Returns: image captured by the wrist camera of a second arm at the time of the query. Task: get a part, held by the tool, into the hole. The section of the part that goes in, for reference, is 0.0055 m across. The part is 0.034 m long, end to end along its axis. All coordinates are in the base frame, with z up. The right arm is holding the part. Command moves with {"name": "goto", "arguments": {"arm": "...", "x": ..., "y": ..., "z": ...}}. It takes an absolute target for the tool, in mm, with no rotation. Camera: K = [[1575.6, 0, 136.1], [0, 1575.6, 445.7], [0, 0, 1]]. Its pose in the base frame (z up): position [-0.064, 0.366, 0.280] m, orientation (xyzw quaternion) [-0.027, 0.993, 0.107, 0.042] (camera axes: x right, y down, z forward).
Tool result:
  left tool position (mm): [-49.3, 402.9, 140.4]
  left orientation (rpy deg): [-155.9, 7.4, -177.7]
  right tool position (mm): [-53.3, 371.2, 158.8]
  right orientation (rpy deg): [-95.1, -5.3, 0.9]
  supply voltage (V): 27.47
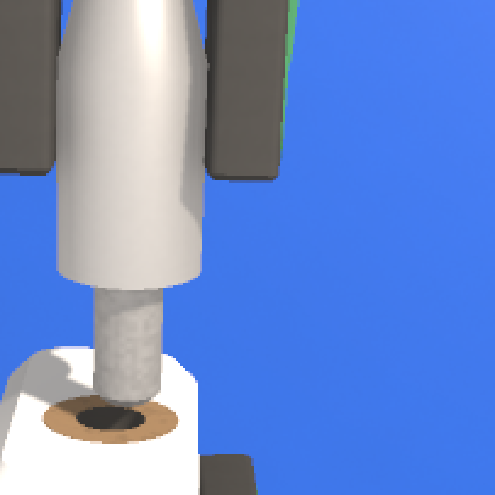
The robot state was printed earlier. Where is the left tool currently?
[-49.3, 402.9, 140.4]
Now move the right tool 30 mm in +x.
{"name": "goto", "arguments": {"arm": "right", "x": -23.3, "y": 371.2, "z": 158.8}}
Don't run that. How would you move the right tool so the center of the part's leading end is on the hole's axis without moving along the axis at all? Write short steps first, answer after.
Now at [-53.3, 371.2, 158.8]
Move by [1.3, -0.1, -0.3]
x: -53.3 + 1.3 = -52.0
y: 371.2 - 0.1 = 371.1
z: 158.8 - 0.3 = 158.5
Answer: {"name": "goto", "arguments": {"arm": "right", "x": -52.0, "y": 371.1, "z": 158.5}}
